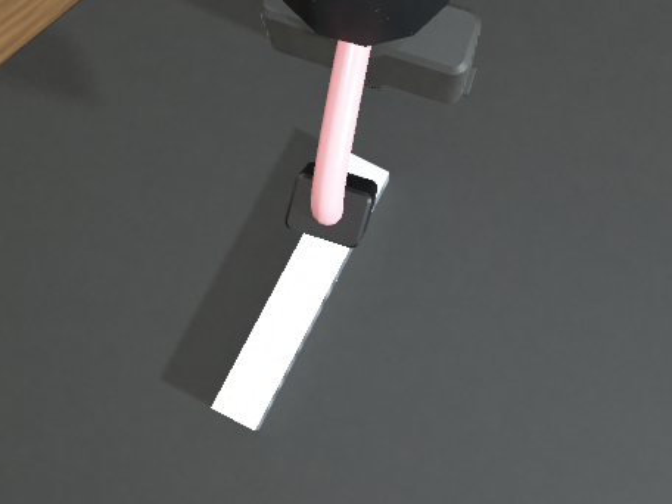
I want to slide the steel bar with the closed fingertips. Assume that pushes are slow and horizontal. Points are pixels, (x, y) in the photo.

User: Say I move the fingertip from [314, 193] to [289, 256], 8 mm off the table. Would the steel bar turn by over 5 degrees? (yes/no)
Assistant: no
